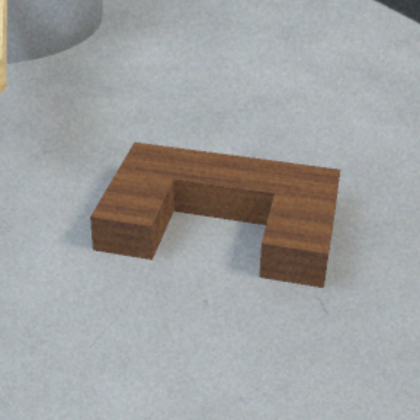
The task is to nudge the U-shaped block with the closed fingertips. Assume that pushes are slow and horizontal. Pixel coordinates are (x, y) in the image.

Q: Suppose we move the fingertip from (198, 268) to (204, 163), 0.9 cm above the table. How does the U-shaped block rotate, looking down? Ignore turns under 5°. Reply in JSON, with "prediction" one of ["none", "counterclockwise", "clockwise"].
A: {"prediction": "clockwise"}
